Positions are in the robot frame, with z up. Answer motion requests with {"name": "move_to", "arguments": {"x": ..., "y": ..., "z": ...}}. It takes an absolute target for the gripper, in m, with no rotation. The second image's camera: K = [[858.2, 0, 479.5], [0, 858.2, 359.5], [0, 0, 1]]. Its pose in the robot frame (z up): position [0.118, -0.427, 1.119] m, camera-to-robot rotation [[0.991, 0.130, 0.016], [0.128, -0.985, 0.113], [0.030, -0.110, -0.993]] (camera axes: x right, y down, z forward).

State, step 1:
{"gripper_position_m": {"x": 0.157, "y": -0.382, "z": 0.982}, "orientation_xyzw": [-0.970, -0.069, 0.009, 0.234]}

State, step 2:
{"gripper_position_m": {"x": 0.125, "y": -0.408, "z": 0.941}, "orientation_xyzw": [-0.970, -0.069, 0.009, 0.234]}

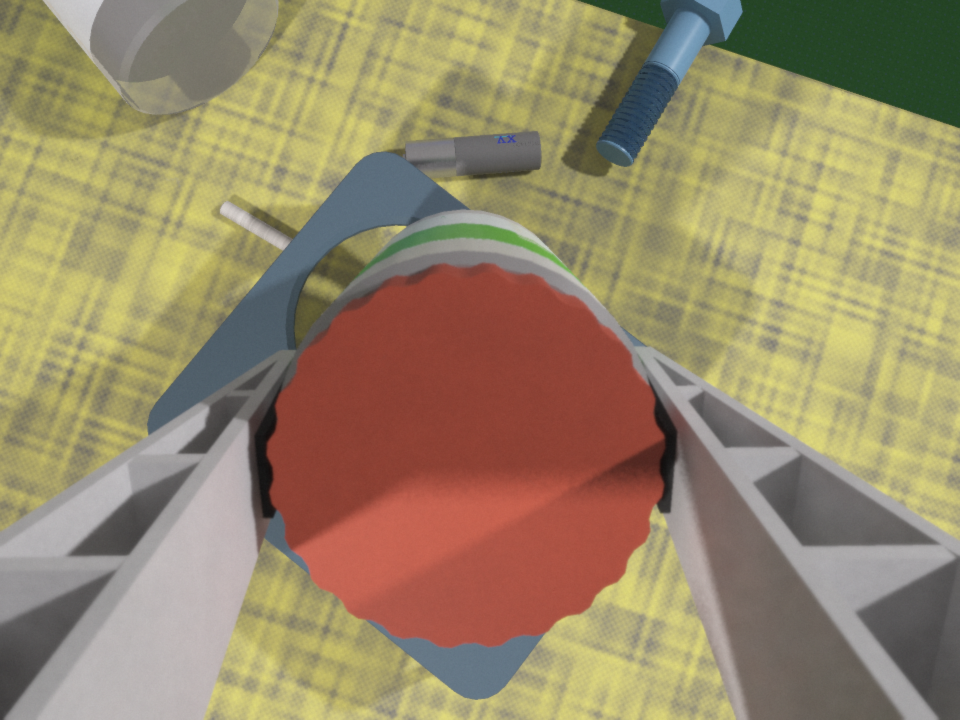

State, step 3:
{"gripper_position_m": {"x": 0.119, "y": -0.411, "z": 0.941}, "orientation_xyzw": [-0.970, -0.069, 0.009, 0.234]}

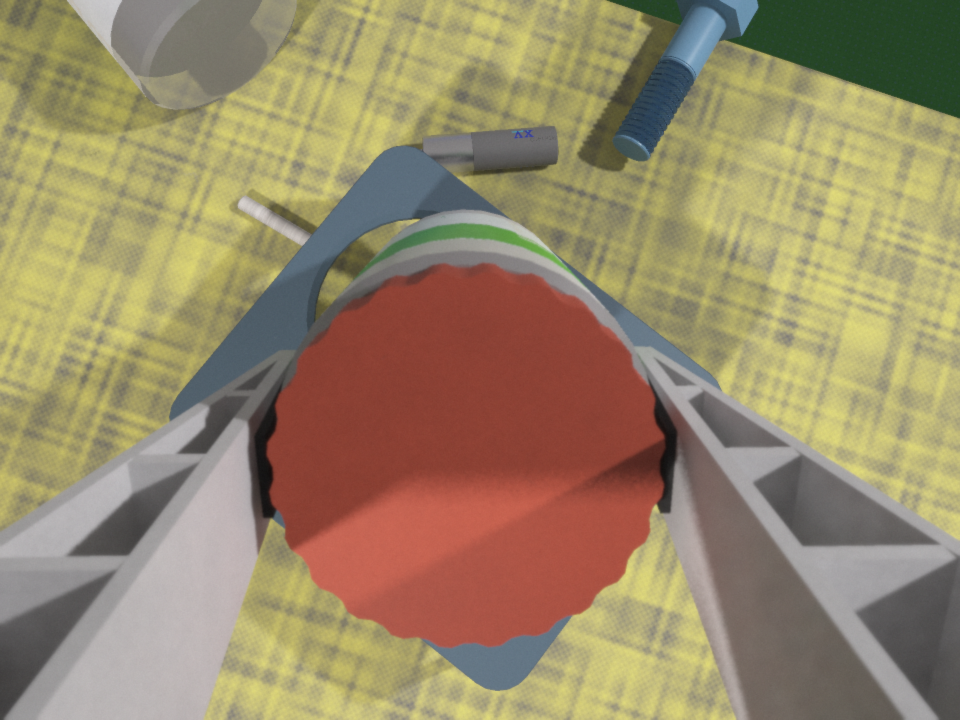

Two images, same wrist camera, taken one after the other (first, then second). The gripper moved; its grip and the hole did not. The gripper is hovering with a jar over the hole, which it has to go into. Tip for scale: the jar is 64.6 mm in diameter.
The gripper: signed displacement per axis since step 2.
{"x": -0.006, "y": -0.003, "z": 0.000}
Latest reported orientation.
[-0.970, -0.069, 0.009, 0.234]
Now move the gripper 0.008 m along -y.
{"name": "move_to", "arguments": {"x": 0.119, "y": -0.419, "z": 0.941}}
